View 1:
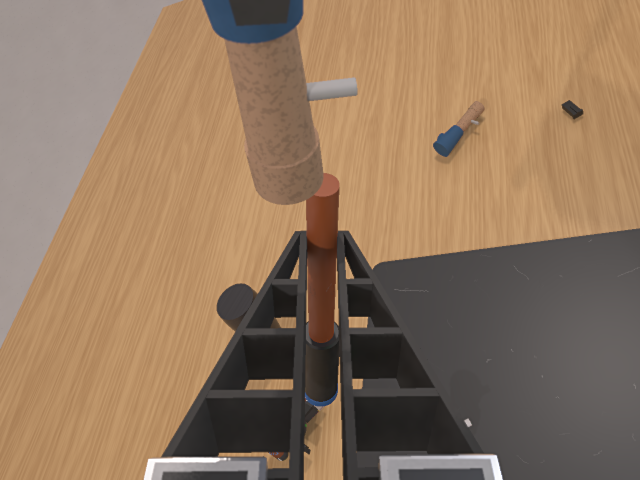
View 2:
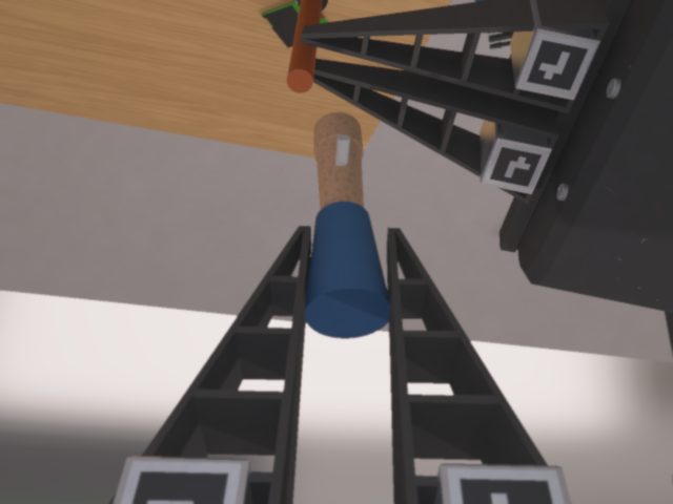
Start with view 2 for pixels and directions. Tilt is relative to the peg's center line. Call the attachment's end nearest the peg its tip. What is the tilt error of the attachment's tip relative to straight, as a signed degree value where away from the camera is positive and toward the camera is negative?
-5°

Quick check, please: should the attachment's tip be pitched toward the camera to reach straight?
No

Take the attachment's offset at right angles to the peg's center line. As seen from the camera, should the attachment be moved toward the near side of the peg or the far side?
near

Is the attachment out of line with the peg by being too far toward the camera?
No

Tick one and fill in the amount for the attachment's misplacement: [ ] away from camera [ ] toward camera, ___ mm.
Away from camera, 6.6 mm

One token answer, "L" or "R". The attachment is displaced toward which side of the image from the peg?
R

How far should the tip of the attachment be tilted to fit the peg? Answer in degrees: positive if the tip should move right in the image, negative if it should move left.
+4°
